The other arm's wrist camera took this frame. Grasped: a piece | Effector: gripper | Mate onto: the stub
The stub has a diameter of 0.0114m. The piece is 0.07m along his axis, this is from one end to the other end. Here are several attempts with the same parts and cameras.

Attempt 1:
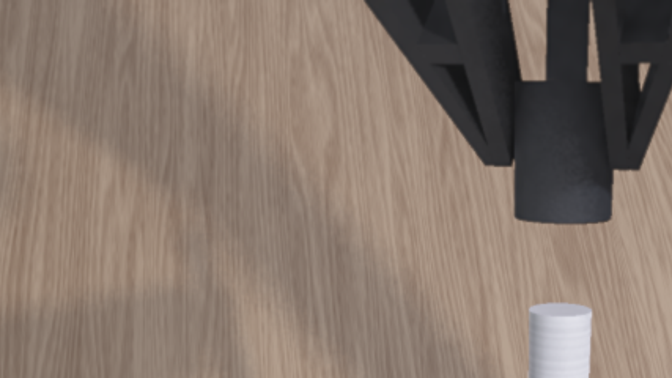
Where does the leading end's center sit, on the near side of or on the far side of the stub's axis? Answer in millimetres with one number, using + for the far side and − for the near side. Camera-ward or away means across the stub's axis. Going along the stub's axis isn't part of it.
0.0

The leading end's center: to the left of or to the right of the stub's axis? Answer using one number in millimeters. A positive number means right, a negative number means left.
0.0

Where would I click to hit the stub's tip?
[560, 309]

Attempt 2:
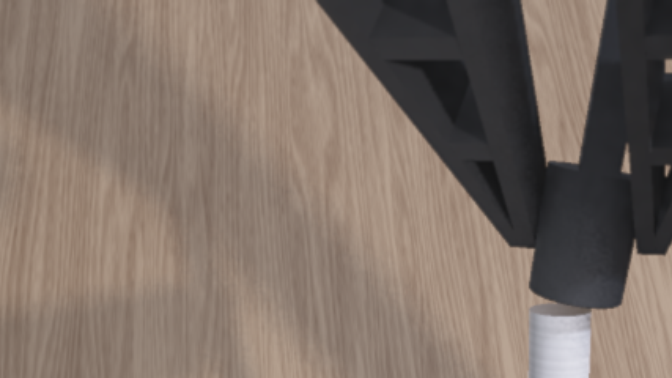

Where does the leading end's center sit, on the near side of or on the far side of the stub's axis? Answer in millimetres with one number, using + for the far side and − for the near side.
-1.5

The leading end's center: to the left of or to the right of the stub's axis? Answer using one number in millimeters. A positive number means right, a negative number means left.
2.6

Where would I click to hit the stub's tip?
[560, 309]

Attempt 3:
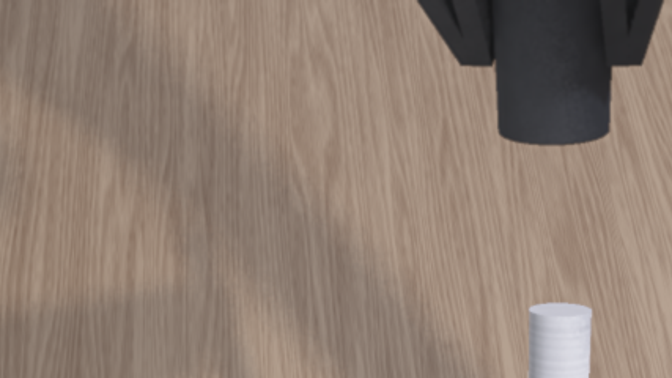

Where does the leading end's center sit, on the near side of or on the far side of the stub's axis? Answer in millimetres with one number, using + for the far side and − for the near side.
-13.2

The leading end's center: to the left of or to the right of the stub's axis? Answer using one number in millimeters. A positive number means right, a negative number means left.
-1.8

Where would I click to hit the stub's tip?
[560, 309]

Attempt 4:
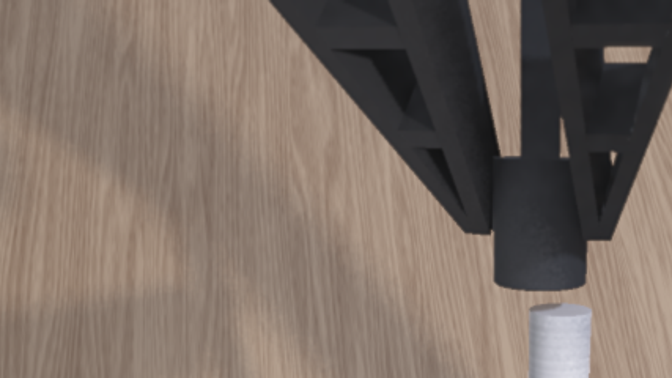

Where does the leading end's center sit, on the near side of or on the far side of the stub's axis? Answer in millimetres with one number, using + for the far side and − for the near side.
2.5

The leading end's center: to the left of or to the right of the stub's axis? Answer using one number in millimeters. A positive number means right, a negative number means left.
-3.8

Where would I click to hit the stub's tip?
[560, 309]

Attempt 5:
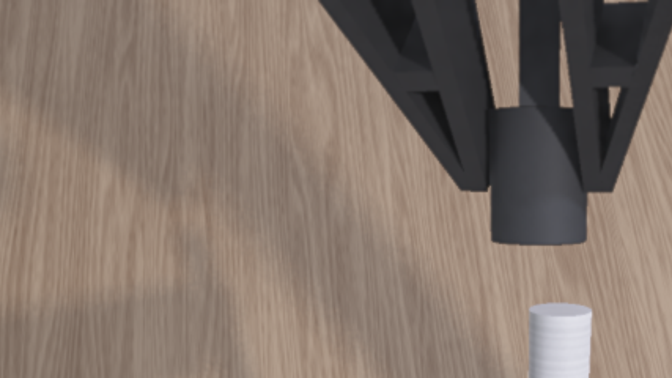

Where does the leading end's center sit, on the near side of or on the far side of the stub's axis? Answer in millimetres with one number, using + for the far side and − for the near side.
0.9

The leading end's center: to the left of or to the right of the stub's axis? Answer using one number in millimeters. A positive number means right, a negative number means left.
-4.1

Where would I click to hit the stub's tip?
[560, 309]
